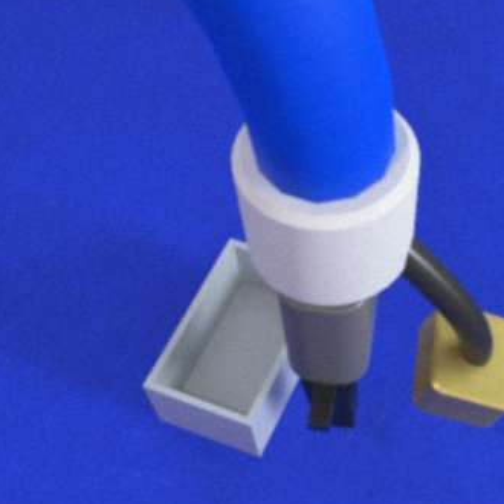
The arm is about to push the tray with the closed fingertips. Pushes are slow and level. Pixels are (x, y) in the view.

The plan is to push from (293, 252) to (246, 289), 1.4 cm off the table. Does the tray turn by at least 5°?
Yes.
